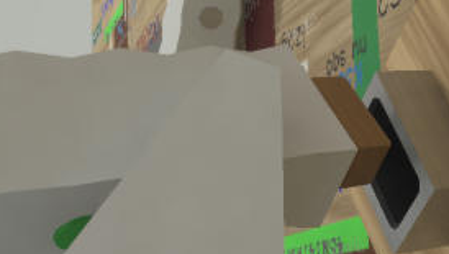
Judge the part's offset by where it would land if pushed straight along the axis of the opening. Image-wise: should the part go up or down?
Down

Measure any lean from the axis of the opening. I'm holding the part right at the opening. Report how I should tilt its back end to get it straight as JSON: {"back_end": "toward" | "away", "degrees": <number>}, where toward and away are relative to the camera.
{"back_end": "away", "degrees": 7}

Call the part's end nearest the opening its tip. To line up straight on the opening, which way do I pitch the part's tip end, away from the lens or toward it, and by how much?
Toward the lens, 7°

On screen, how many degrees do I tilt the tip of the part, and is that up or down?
2°, down

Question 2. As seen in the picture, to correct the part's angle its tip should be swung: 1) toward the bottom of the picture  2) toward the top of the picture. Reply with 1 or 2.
1

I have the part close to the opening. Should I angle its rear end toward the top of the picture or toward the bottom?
Top

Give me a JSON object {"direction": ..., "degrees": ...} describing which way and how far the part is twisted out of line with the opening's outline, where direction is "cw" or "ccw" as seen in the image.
{"direction": "ccw", "degrees": 5}

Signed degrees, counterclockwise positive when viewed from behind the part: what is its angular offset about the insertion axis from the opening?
+5

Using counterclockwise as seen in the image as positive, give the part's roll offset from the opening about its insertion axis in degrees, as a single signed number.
5
